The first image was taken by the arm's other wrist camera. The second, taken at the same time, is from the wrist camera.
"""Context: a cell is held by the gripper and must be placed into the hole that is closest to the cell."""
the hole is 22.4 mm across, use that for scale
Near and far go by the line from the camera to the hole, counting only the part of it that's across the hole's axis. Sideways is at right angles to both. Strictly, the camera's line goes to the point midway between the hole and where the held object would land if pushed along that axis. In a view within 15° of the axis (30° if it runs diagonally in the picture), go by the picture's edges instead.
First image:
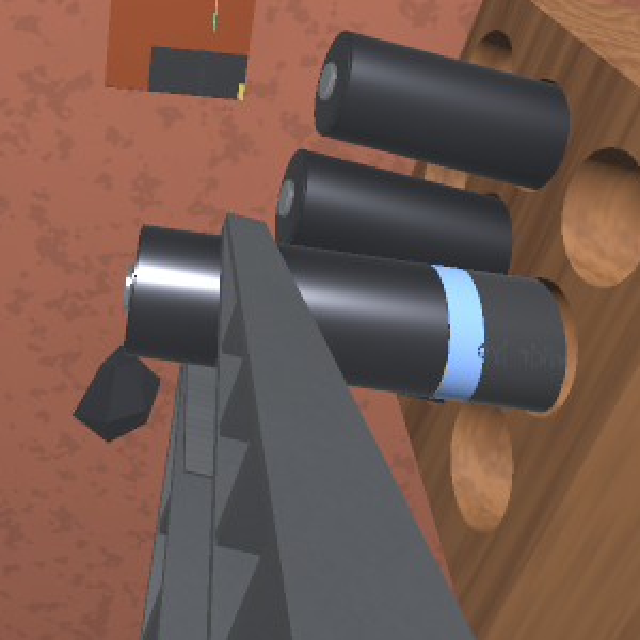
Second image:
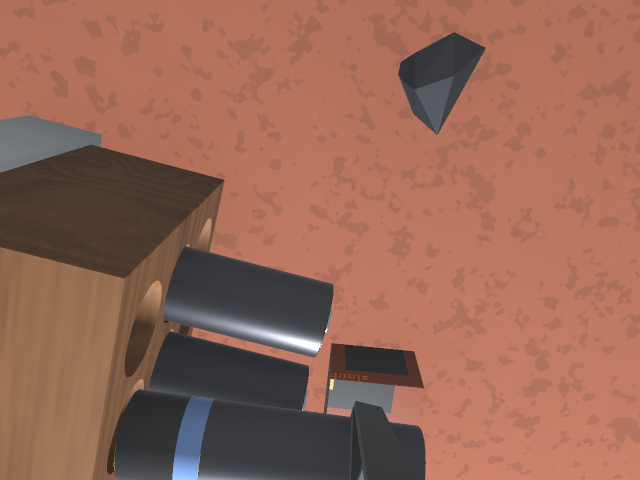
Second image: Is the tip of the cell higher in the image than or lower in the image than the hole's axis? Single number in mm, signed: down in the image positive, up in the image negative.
2
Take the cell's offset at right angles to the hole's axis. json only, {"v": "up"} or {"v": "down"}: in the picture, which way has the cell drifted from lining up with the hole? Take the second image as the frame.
{"v": "down"}
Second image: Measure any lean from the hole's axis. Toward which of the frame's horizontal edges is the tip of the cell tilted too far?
Toward the bottom edge
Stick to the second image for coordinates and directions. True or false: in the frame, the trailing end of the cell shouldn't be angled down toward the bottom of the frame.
False
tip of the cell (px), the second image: (129, 433)
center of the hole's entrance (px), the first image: (537, 344)
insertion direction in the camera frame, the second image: [-0.97, -0.25, -0.05]
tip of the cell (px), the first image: (535, 343)
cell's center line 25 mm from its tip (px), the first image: (391, 323)
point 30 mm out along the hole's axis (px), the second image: (246, 454)
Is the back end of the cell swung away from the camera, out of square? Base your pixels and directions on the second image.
No
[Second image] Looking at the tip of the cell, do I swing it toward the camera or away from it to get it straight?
Toward
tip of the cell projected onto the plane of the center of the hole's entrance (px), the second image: (124, 432)
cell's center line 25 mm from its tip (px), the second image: (232, 446)
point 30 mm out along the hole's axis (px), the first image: (372, 304)
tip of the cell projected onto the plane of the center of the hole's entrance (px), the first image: (543, 345)
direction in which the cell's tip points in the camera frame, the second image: [-0.99, -0.14, -0.02]
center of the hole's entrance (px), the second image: (126, 425)
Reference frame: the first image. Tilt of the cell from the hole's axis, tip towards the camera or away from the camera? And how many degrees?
4° towards
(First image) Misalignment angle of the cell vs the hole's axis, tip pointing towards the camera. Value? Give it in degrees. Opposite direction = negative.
4
